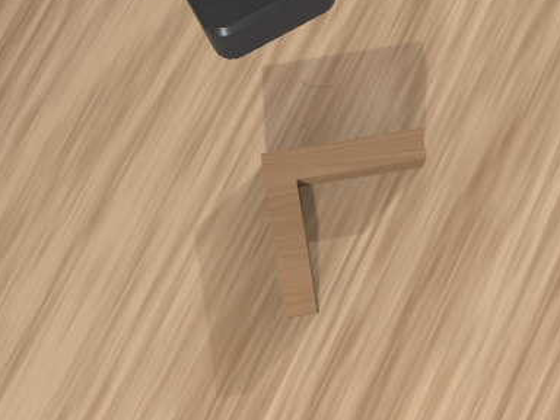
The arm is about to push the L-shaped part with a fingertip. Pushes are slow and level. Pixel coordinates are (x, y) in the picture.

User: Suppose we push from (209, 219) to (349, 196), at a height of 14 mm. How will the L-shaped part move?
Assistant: It slides along with almost no turn.
